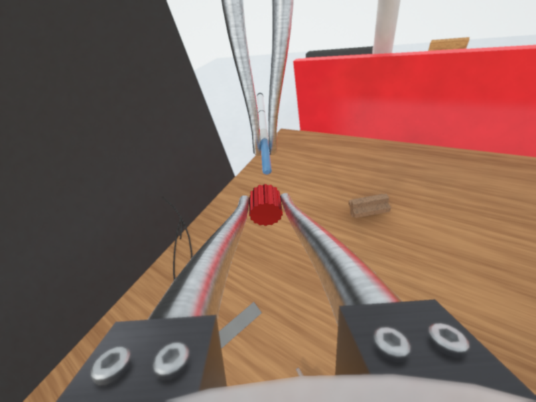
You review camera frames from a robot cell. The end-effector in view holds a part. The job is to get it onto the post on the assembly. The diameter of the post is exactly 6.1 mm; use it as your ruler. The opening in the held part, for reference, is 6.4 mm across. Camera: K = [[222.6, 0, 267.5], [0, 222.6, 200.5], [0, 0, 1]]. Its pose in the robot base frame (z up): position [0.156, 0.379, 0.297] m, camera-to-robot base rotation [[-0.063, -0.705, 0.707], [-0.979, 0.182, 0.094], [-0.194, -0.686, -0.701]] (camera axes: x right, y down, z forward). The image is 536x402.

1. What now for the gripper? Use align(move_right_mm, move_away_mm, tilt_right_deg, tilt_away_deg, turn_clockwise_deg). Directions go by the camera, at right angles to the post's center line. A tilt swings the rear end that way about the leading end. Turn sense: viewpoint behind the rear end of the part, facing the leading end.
align(2.7, -7.1, 1, 0, 0)
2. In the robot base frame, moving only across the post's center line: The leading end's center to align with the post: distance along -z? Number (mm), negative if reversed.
-7
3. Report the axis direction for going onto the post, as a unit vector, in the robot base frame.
[1.00, 0.00, -0.03]
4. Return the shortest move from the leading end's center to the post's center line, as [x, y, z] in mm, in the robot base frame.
[0.2, -3.6, 6.6]
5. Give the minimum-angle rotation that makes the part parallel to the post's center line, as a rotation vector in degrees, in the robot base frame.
[0, 0, 1]
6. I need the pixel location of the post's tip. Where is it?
(267, 172)
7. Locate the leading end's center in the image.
(264, 195)
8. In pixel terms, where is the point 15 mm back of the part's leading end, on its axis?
(265, 213)
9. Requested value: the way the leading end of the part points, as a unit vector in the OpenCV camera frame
[-0.05, -0.69, 0.73]
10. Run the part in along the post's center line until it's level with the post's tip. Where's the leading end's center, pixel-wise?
(263, 181)
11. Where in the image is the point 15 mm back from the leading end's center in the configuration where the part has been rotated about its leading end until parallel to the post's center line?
(266, 213)
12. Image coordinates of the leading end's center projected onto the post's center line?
(268, 186)
